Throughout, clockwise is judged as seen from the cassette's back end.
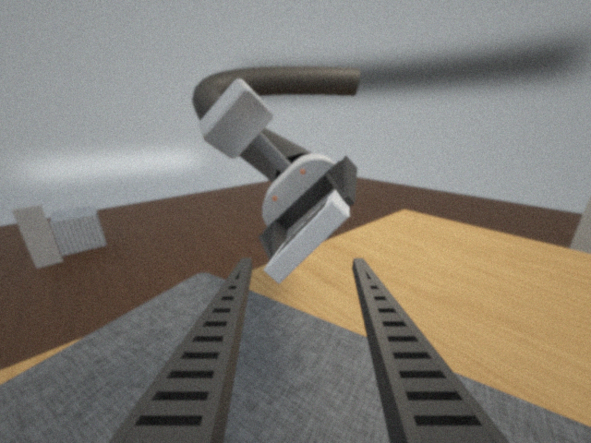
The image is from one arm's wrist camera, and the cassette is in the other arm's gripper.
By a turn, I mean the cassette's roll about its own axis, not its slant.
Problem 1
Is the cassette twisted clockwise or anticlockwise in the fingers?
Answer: clockwise
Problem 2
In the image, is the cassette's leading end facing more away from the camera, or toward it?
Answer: toward
